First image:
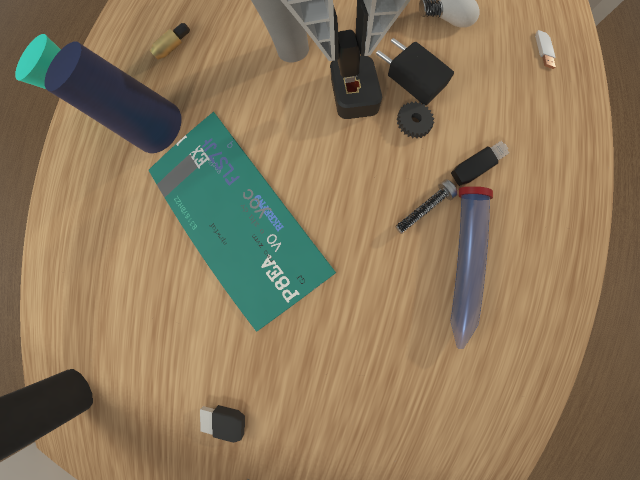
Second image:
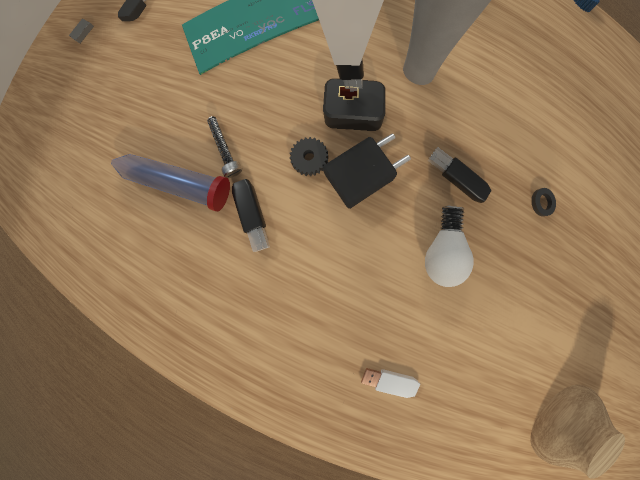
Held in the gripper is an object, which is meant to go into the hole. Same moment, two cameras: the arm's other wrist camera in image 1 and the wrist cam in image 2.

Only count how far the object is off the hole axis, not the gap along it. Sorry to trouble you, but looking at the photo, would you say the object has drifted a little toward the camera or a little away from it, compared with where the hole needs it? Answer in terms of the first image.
away

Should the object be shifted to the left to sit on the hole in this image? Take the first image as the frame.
No

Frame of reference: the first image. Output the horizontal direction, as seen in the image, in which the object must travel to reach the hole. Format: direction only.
right

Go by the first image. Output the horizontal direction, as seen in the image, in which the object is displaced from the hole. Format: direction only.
left

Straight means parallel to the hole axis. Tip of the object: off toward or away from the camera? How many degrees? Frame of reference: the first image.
Away, 8°

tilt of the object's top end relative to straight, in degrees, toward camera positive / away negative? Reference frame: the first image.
+8°
